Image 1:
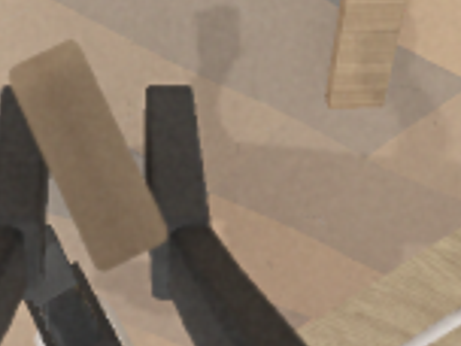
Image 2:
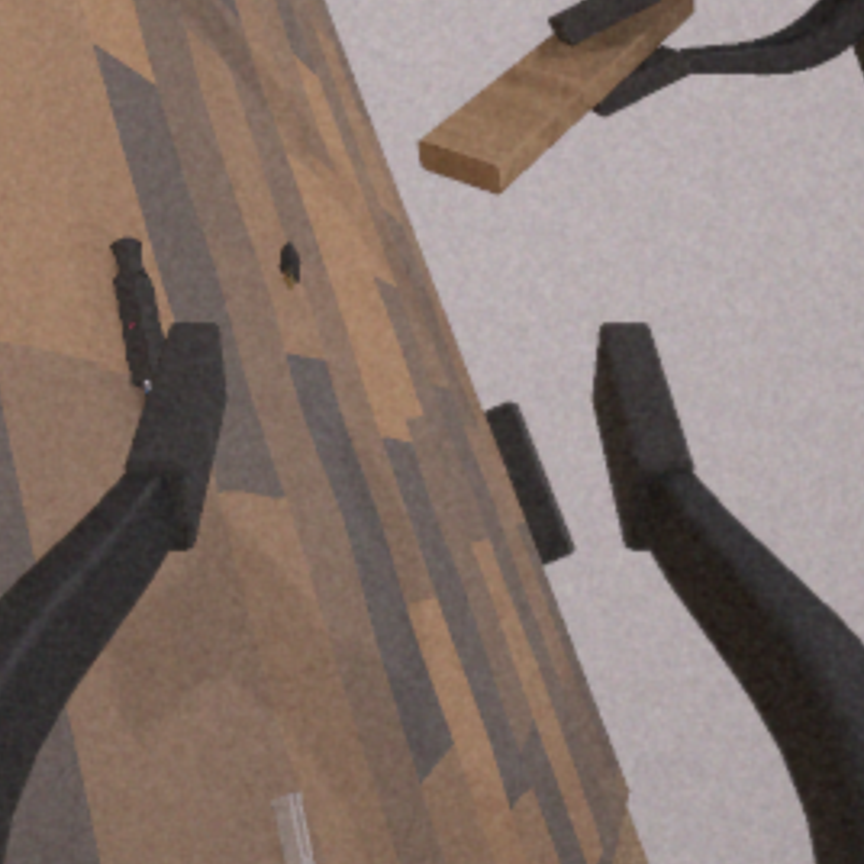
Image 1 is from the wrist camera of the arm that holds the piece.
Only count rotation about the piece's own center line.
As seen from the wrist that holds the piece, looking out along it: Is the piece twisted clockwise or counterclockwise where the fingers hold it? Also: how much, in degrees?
26° counterclockwise
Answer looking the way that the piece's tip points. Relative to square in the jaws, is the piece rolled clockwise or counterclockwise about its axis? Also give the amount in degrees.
26° counterclockwise
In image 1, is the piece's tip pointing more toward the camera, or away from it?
Away
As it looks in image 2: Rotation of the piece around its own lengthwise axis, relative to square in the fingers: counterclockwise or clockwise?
Clockwise
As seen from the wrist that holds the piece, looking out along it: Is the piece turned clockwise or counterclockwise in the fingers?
Counterclockwise
